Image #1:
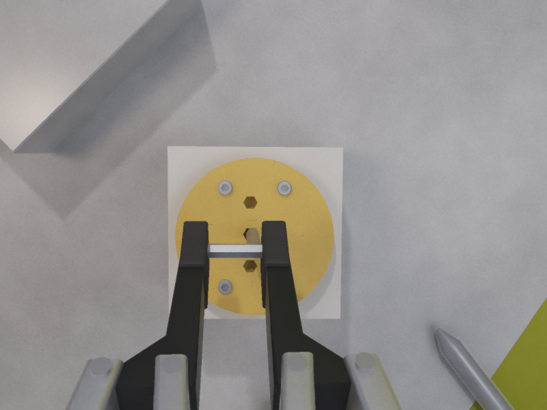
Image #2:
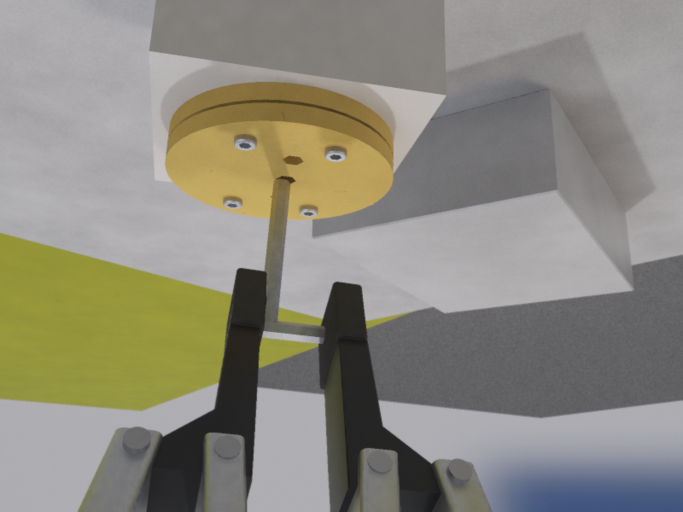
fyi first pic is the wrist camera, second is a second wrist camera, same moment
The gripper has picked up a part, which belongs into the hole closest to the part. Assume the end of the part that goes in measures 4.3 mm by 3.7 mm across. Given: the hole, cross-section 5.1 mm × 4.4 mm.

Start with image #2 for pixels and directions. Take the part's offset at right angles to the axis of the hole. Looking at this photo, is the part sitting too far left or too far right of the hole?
It's sitting too far left.

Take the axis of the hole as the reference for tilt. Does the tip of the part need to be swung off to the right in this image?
No.
